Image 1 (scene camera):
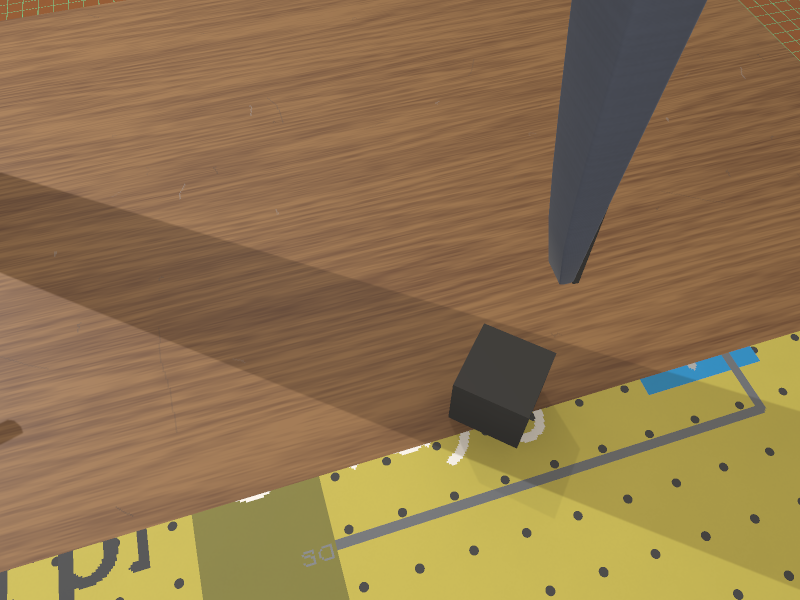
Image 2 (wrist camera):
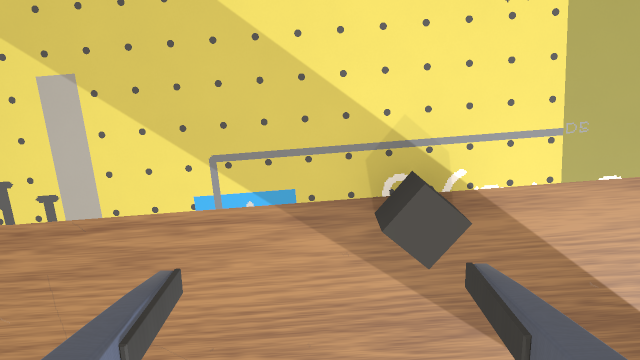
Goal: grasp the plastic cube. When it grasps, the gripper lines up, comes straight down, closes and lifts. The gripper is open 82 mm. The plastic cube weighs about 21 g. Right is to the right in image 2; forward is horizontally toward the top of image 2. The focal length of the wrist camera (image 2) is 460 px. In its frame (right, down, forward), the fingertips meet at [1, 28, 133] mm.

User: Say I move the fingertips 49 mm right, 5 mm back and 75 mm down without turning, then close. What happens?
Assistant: It's held firmly, and lifts cleanly.

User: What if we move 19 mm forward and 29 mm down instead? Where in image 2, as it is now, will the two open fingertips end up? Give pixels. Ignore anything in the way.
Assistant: [203, 191] and [442, 186]

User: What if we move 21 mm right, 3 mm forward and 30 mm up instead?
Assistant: [236, 323] and [600, 315]

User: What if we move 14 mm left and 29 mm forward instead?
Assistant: [123, 182] and [420, 175]

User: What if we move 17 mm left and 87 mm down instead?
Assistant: [200, 200] and [373, 196]

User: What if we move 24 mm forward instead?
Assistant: [176, 201] and [471, 195]

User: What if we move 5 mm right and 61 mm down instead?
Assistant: [235, 217] and [431, 212]

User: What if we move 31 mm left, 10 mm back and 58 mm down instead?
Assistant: [149, 241] and [345, 236]
